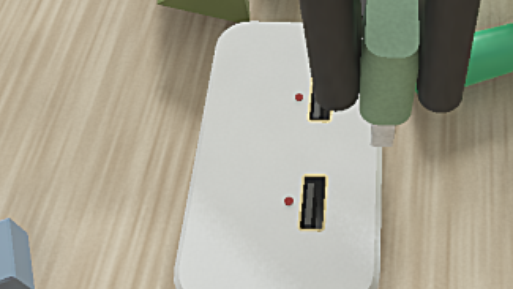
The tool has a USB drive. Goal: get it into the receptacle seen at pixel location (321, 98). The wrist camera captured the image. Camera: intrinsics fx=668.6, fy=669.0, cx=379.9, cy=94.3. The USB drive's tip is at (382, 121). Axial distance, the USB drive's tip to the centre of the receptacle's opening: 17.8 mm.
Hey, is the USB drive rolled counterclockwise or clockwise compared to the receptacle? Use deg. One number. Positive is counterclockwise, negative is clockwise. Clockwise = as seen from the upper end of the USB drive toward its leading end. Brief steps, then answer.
Across its leading end, its midline runs from (371, 120) to (393, 121)
Matched to the receptacle, that would run from (371, 120) to (393, 121)
So it's rolled about 0°
So: 0

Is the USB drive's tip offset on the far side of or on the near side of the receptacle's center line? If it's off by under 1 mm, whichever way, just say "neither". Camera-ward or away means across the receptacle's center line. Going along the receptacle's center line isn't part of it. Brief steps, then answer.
Leading end at (382, 121), receptacle at (321, 98)
Gap along the axis ≈ 17.8 mm
Pushed straight in, it lands at (380, 161)
Its miss has a component of 65.4 px to the near side
Scale that way ≈ 3.77 px/mm
Offset = 65.4 / 3.77 = 17.3 mm
So: Near side

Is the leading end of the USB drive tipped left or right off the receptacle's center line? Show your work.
Leading end at (382, 121)
30 mm back along its center line: (391, 27)
If it were straight, that would be at (386, 28)
The difference has a component of 5.6 px right
At about 6.08 px/mm, that's 5.6 / 6.08 = 0.9 mm
Its upper end leans asin(0.9 / 30) = 2° that way, so its leading end points left
So: Left

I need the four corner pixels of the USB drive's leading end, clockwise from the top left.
(371, 95), (393, 96), (393, 147), (370, 146)

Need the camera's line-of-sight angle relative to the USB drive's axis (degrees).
31 degrees

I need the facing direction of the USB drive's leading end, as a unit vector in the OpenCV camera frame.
[-0.05, 0.54, 0.84]

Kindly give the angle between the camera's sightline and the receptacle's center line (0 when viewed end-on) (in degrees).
33 degrees

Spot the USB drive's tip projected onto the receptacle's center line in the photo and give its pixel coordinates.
(316, 54)
